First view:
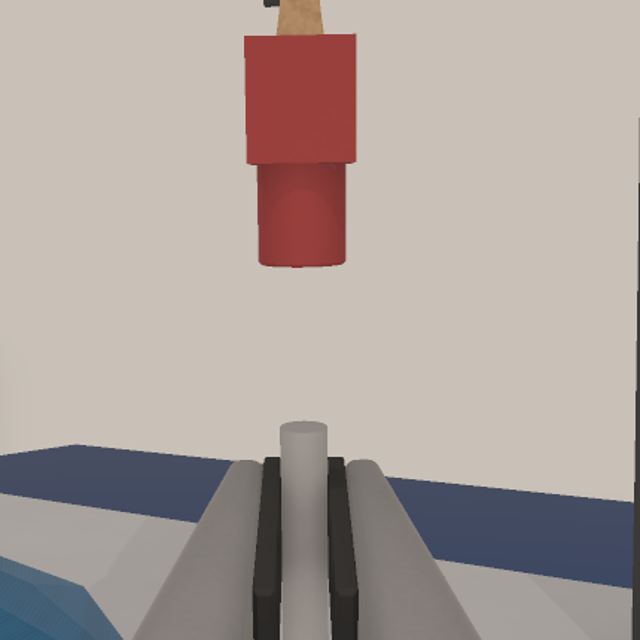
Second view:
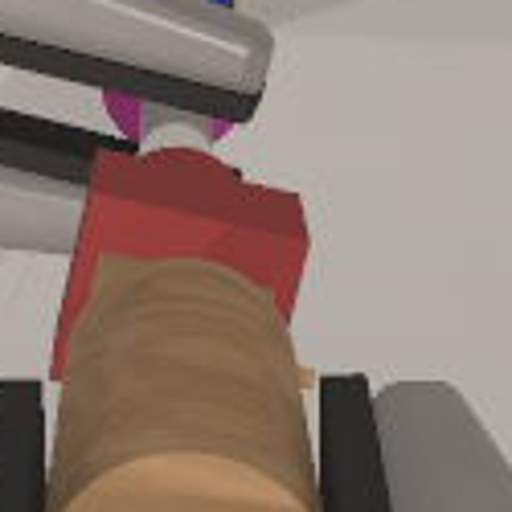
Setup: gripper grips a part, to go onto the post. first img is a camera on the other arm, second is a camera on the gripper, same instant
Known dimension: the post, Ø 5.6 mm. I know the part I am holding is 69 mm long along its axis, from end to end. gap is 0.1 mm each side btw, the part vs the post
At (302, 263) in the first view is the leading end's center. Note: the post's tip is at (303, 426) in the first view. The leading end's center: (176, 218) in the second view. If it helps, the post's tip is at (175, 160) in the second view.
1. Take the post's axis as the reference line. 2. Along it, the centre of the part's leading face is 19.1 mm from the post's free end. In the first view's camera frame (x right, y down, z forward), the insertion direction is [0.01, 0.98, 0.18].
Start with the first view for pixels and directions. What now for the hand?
It's lined up and straight, so guide it straight on.
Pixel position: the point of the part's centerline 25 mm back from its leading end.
(300, 34)
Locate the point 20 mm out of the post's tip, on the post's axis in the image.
(302, 256)
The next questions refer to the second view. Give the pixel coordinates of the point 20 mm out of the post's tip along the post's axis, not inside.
(176, 221)
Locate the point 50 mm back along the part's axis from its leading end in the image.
(181, 450)
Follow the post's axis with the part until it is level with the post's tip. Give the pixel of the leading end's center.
(175, 160)
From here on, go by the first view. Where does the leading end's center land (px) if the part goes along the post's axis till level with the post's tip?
(303, 426)
